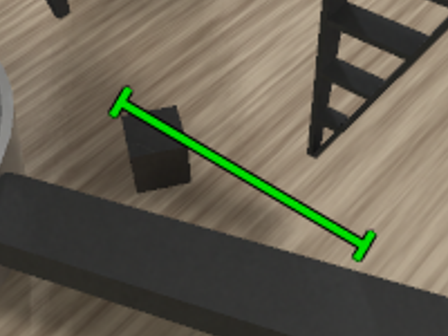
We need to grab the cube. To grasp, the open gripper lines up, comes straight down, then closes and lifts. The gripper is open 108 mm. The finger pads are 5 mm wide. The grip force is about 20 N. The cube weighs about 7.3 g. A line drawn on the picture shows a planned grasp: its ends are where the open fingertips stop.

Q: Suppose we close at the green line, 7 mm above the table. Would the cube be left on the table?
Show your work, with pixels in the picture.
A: Open fingertips: [120, 102] and [364, 245]
Way in: clear.
The fingers overlap it by 13 mm from their tips.
They only catch its edge, so the first finger pushes it aside.
Answer: Yes
